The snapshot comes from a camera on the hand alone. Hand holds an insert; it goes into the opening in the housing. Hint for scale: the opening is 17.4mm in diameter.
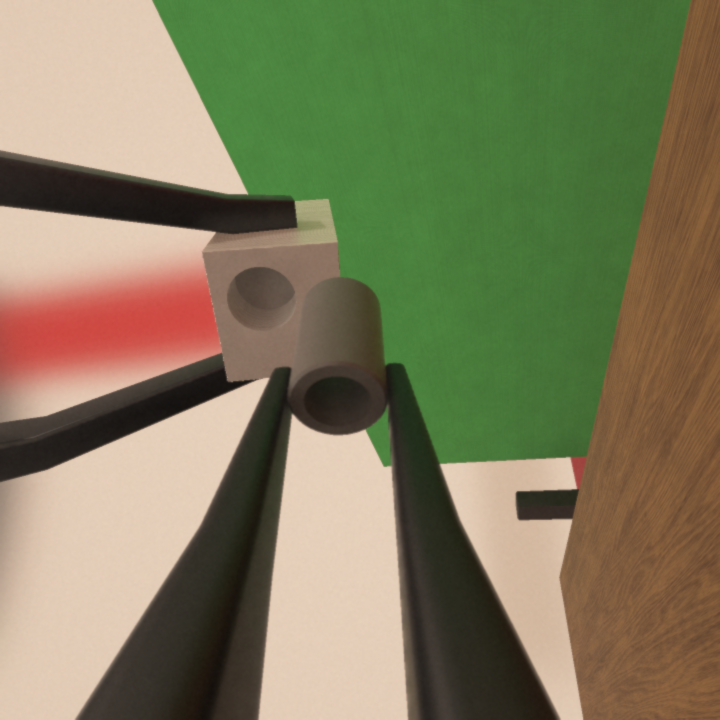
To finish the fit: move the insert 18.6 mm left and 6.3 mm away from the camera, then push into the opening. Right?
No. Tilt the insert's back end 4 degrees right and 11 degrees towards the camera, pivoting on its leading end. Then make that move, and push it straight in.
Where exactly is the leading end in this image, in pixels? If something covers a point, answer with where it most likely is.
(341, 312)
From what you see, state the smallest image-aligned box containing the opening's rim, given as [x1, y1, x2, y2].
[226, 266, 296, 331]
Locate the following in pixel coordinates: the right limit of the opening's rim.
(296, 302)
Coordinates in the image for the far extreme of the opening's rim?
(261, 331)
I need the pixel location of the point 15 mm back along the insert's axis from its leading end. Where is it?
(339, 354)
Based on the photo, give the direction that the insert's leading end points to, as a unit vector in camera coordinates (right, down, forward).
[-0.01, -0.61, 0.79]
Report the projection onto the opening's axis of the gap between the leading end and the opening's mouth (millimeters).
21.2
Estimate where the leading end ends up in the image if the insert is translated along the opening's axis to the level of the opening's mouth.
(336, 281)
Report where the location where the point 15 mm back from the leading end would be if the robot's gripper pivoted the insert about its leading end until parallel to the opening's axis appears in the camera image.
(346, 341)
